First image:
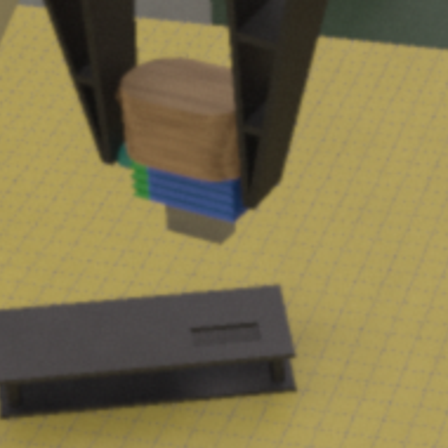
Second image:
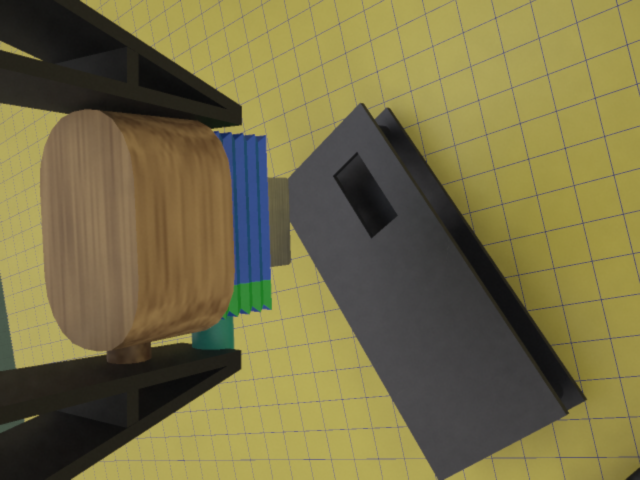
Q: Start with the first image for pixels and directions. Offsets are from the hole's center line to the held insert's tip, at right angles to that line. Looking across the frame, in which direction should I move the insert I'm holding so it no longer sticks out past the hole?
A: To the right.
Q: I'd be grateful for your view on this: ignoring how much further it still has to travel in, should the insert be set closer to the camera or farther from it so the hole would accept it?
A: closer
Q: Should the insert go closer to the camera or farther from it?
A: Closer
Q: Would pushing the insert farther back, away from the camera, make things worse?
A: Yes
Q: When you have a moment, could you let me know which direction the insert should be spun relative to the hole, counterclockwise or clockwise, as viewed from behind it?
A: Counterclockwise
